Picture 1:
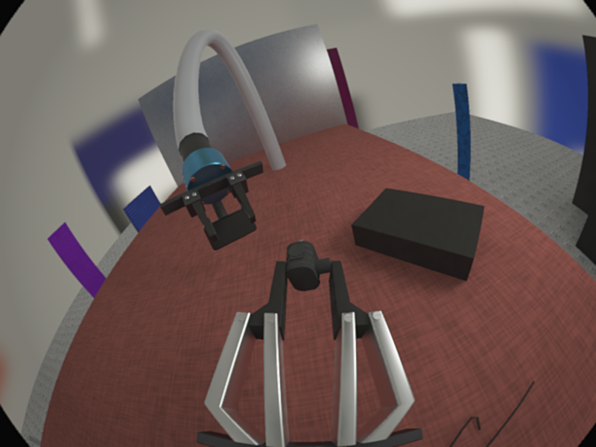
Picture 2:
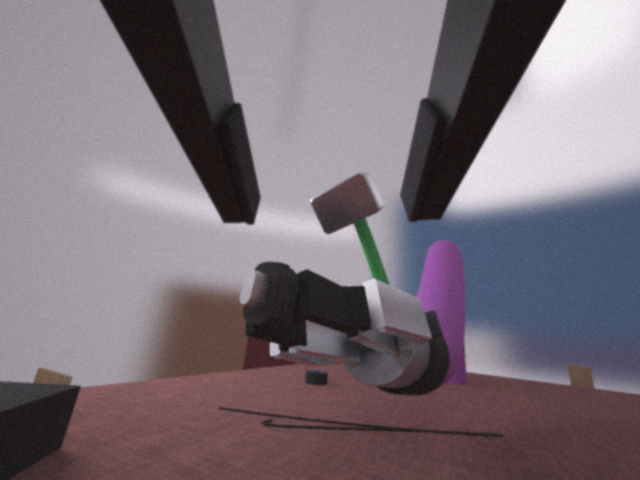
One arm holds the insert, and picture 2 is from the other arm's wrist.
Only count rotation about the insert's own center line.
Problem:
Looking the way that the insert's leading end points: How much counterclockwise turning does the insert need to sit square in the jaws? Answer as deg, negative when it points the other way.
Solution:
-17
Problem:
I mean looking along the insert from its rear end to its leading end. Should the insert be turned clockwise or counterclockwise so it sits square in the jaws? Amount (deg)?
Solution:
clockwise, 17°
